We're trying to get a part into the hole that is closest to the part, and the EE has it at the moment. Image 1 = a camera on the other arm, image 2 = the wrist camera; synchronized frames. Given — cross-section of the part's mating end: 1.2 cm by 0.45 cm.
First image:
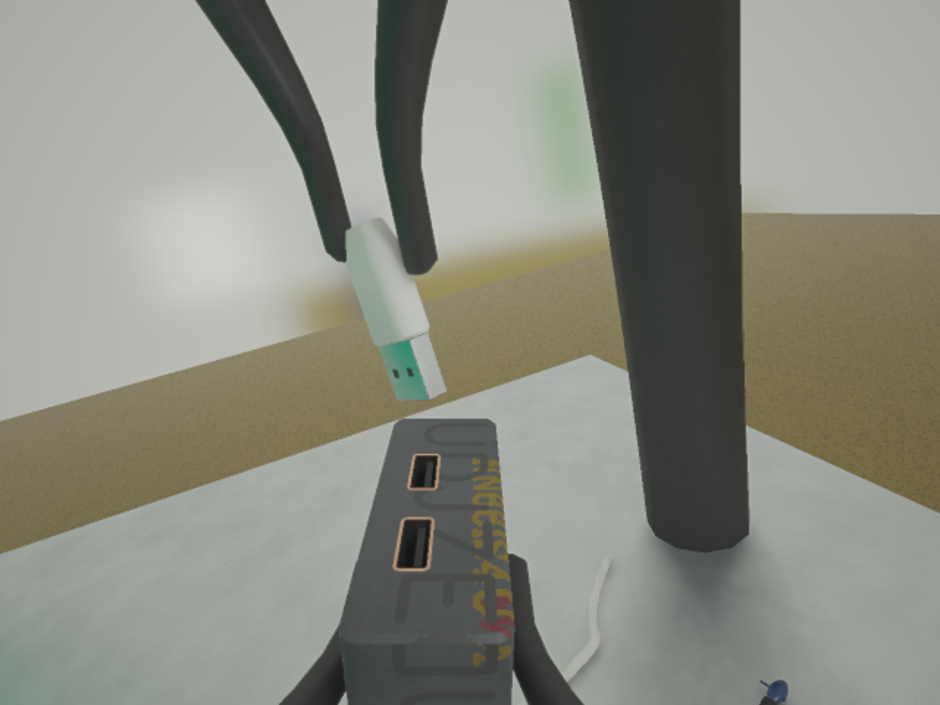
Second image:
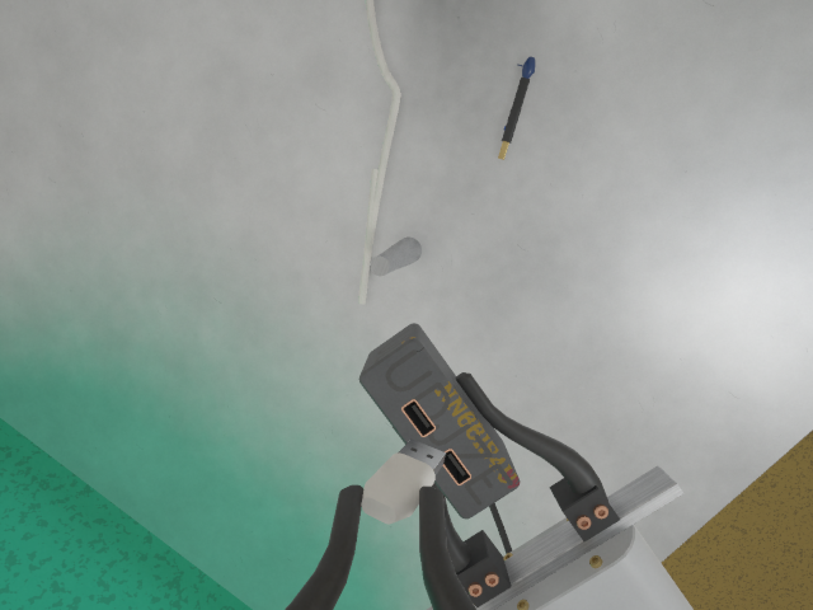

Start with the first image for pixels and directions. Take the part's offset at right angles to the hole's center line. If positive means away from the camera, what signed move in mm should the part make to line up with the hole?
+3.9 mm

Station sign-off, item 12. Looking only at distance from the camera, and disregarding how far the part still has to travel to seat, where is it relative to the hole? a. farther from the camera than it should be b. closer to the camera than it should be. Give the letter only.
b

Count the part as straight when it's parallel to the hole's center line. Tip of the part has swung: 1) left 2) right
2

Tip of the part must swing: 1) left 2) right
1

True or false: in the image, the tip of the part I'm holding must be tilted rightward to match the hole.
False

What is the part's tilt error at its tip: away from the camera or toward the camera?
The tip is off by 14° toward the camera.
